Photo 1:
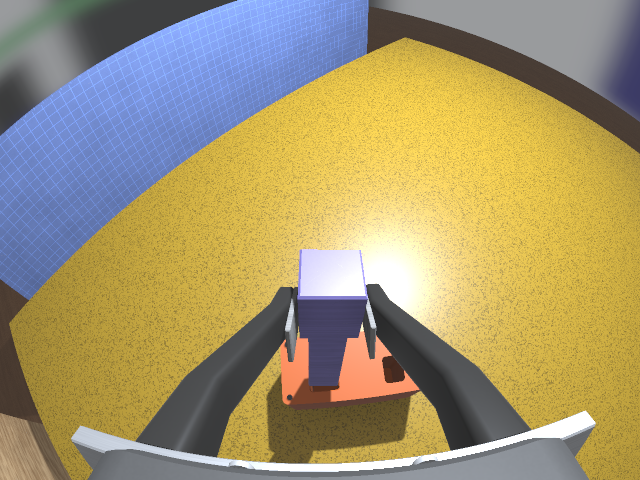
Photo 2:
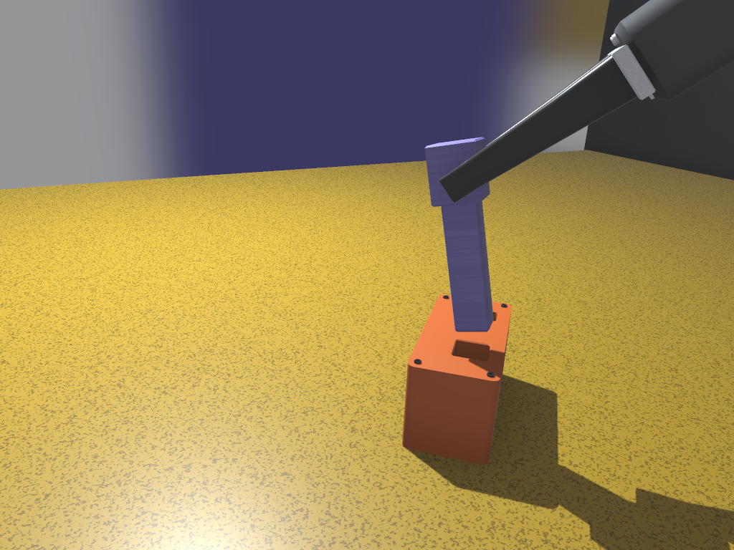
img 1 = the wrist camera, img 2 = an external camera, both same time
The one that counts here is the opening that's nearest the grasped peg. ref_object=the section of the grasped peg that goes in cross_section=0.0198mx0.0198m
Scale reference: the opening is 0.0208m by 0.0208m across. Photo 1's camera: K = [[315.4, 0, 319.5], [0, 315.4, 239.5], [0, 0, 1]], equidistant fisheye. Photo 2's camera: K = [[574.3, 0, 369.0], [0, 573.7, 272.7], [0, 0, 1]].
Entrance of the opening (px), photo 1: (323, 377)
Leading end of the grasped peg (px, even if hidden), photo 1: (323, 373)
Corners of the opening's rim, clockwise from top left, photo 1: (308, 364), (336, 362), (339, 389), (310, 391)
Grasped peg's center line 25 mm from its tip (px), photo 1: (324, 358)
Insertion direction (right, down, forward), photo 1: [0.04, 0.57, 0.82]
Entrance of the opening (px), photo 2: (471, 349)
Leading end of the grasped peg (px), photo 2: (474, 326)
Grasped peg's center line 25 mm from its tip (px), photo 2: (470, 286)
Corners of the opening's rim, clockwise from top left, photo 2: (457, 339), (490, 344), (487, 361), (451, 355)
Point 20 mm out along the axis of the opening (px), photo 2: (475, 320)
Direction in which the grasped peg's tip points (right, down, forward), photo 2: [0.14, 0.96, 0.23]
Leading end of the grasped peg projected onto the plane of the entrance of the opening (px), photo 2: (472, 349)
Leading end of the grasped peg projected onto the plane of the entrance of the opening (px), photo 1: (323, 377)

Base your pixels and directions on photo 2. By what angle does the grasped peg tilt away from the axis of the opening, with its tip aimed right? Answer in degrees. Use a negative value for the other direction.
+11.6

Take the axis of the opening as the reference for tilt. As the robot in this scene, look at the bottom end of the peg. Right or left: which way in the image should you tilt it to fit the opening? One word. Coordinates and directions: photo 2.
left

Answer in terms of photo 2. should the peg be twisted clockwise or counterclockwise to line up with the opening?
counterclockwise

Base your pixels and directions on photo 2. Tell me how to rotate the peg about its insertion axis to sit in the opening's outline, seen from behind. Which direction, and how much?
Counterclockwise, 3.7 degrees

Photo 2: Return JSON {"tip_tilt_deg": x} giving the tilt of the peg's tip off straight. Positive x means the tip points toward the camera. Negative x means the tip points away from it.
{"tip_tilt_deg": 5.8}

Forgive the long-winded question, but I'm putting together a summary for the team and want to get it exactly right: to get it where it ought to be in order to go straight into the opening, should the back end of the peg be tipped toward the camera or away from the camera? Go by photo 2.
Toward
